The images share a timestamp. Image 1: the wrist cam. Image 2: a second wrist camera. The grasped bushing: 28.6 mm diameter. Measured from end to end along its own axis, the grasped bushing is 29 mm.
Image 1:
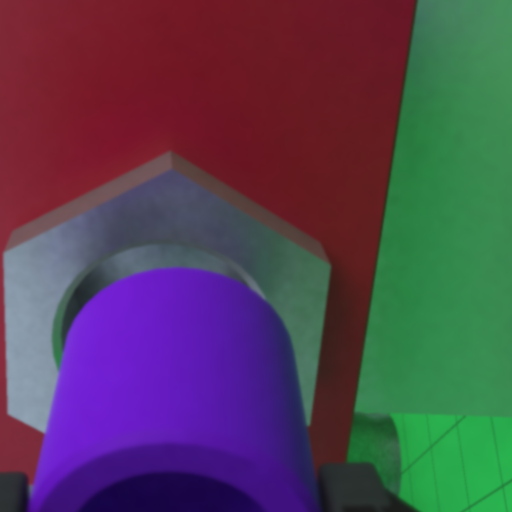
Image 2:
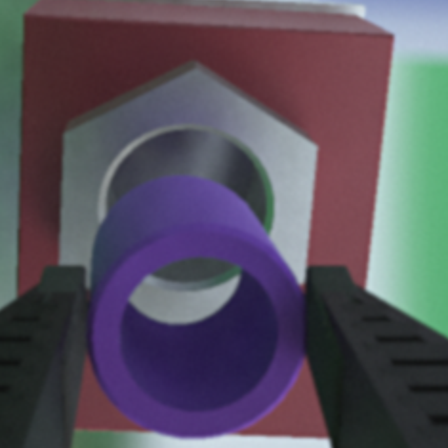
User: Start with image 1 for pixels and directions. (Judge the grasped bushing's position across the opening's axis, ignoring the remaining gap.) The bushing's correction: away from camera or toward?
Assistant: Away from the camera.

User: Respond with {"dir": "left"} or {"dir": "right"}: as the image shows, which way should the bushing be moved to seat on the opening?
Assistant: {"dir": "left"}

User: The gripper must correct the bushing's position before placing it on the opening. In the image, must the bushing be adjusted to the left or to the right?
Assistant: To the left

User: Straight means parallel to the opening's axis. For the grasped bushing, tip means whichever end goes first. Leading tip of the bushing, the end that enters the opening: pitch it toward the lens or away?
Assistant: Away

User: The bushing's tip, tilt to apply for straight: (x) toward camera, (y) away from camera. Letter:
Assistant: y

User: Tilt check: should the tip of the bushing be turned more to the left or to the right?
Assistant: left
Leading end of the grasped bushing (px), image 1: (178, 367)
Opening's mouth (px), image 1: (163, 342)
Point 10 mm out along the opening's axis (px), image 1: (163, 379)
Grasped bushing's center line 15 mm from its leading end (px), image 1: (176, 449)
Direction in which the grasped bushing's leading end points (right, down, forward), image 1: [0.05, -0.49, 0.87]
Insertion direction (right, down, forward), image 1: [0.01, -0.39, 0.92]
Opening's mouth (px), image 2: (186, 209)
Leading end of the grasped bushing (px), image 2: (179, 262)
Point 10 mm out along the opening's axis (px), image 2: (189, 231)
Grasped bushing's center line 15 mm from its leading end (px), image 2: (188, 295)
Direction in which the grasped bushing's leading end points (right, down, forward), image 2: [-0.07, -0.09, 0.99]
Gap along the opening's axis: 13.5 mm
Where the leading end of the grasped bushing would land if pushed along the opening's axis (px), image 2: (176, 230)
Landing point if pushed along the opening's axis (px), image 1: (175, 317)
